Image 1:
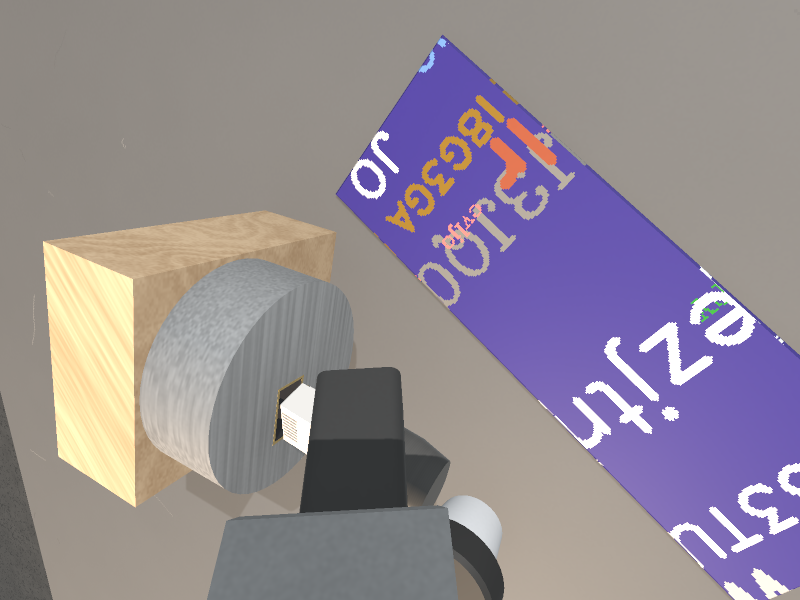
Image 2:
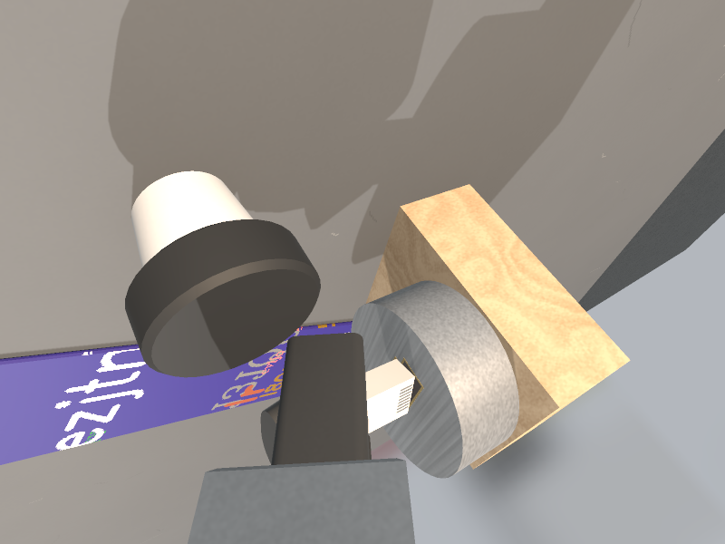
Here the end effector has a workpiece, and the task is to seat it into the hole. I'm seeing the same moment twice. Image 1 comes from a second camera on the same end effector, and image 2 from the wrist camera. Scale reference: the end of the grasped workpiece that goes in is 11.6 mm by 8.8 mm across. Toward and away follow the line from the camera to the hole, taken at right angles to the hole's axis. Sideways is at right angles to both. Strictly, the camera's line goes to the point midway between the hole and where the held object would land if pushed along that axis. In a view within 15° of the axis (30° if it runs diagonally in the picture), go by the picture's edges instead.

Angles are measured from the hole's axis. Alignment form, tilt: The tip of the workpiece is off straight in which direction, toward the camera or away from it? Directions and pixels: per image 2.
The tip is off straight by 6.7° away from the camera.
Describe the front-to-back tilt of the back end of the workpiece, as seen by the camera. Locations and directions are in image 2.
Leaning toward the camera
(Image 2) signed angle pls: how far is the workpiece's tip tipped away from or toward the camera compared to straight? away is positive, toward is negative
+6.7°
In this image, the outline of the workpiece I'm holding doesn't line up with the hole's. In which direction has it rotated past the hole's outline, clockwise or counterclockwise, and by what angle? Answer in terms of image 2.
Counterclockwise, 20.5°.
